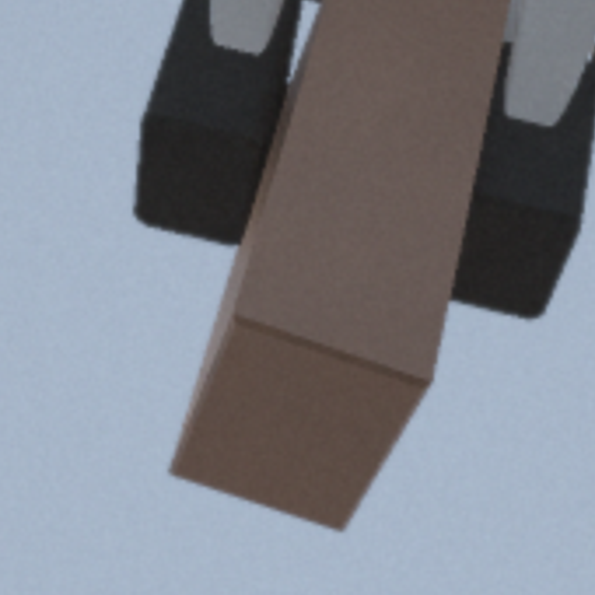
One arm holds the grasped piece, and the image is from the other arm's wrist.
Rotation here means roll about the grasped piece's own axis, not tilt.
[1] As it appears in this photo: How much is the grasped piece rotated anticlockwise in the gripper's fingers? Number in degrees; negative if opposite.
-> -7
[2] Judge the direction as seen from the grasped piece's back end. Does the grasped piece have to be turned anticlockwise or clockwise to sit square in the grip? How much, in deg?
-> Clockwise, 7°
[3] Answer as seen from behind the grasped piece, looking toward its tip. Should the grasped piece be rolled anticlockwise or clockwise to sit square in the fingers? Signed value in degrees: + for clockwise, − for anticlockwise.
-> +7
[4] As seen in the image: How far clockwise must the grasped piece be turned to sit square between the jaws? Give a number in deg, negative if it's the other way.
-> -7
